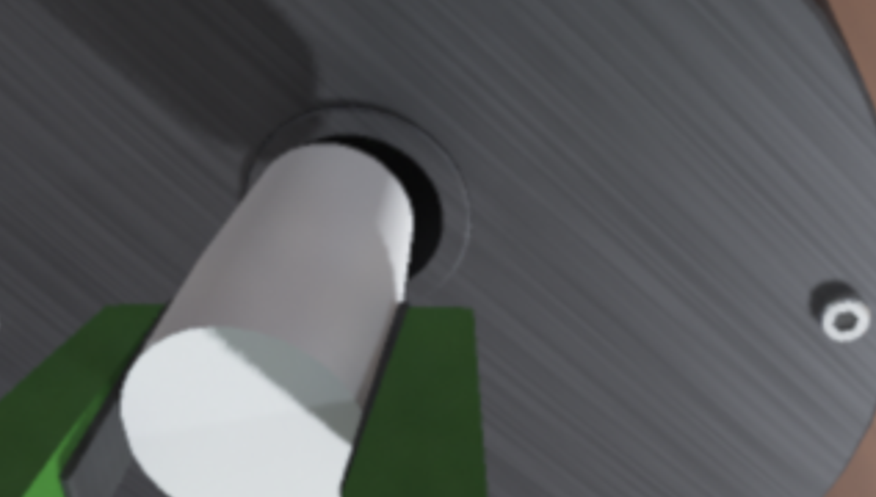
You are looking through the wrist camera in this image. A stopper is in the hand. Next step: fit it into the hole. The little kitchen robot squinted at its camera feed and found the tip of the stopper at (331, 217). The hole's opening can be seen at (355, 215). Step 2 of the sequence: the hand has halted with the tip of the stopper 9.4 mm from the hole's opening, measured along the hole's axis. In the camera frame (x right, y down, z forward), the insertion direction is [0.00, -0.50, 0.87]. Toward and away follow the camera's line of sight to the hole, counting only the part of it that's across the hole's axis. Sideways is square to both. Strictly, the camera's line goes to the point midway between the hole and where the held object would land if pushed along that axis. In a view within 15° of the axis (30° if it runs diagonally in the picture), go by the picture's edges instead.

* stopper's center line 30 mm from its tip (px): (262, 387)
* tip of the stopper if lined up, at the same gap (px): (338, 257)
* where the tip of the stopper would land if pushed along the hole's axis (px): (348, 177)
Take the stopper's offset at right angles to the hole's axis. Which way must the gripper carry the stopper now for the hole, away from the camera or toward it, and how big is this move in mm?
Away from the camera, 4 mm.
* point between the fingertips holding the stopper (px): (290, 328)
